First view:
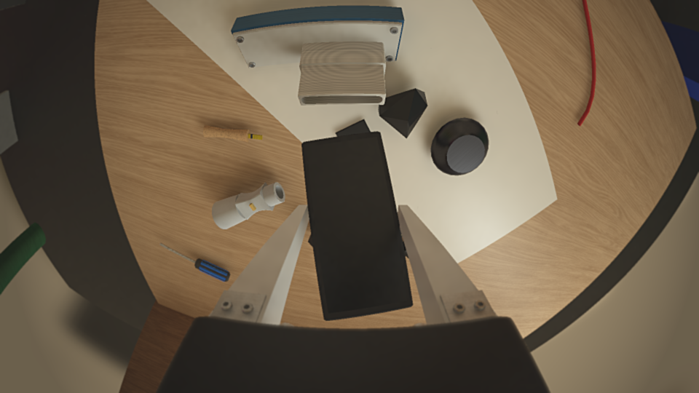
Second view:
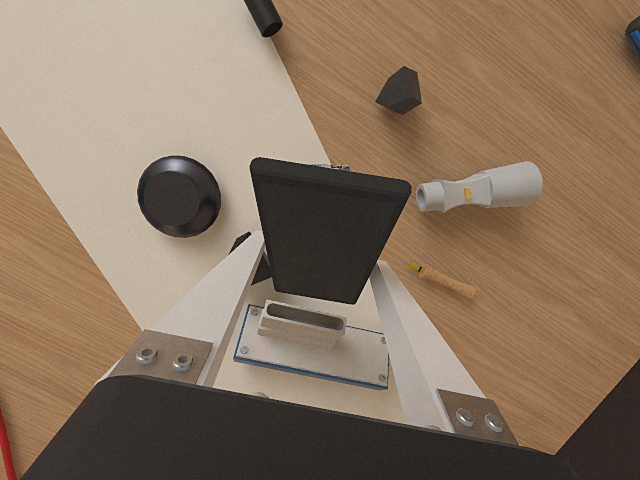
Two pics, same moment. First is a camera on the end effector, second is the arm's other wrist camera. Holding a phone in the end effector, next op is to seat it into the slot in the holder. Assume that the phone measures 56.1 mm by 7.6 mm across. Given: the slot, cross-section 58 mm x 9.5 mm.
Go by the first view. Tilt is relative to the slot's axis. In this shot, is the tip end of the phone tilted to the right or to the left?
It's tilted to the left.
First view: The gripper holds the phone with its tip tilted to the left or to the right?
The tip is tilted to the left.
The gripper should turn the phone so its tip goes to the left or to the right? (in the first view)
So the tip goes to the right.
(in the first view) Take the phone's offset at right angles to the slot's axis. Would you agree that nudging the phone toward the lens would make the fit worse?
No
